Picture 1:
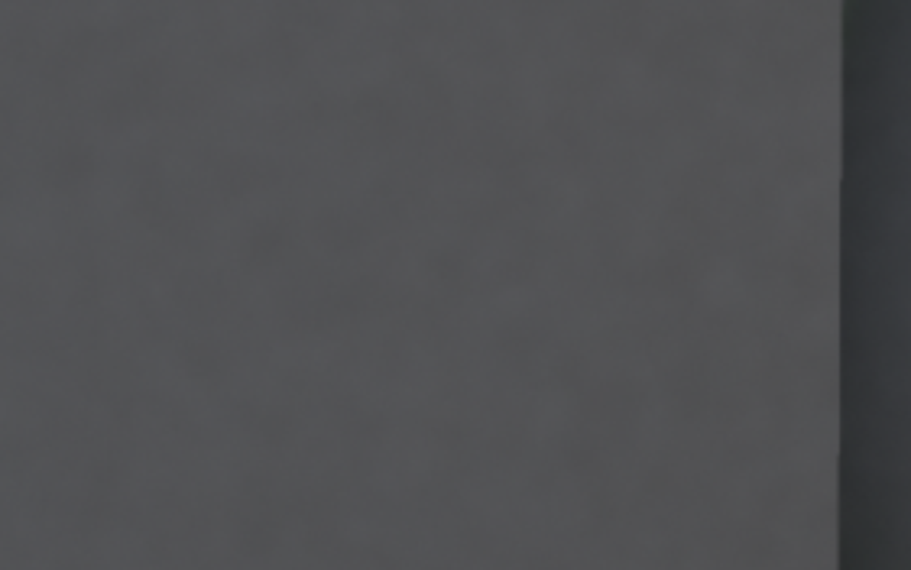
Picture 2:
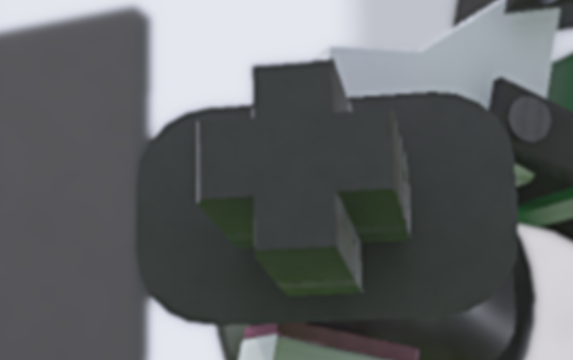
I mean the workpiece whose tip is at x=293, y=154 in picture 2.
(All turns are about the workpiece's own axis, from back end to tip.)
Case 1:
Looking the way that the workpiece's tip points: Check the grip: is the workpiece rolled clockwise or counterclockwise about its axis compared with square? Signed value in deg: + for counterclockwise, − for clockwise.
-12
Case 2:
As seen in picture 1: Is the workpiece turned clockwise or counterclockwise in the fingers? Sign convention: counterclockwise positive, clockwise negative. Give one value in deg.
-12
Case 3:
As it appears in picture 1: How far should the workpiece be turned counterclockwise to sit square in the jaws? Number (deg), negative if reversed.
+12
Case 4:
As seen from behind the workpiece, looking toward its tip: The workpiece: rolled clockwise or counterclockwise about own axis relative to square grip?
Clockwise
